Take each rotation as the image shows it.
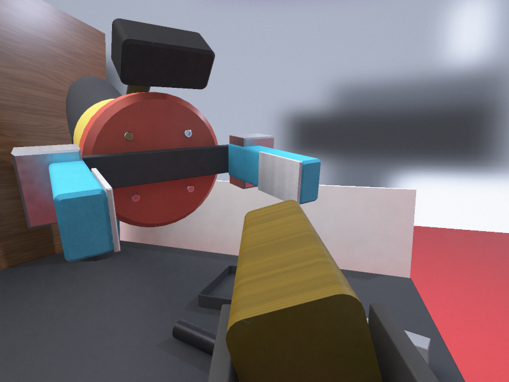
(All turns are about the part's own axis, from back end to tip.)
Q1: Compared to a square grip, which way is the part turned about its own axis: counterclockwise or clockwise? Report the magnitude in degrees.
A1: counterclockwise, 16°
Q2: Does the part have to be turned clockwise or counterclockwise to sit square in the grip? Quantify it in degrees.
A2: clockwise, 16°
